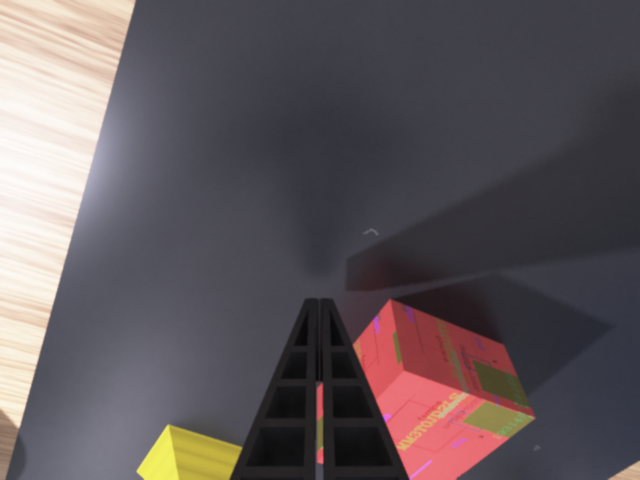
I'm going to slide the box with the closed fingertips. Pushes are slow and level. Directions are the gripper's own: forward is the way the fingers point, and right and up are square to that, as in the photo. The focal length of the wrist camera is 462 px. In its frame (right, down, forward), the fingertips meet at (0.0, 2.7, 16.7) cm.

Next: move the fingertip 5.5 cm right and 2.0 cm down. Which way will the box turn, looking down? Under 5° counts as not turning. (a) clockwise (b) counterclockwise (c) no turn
a
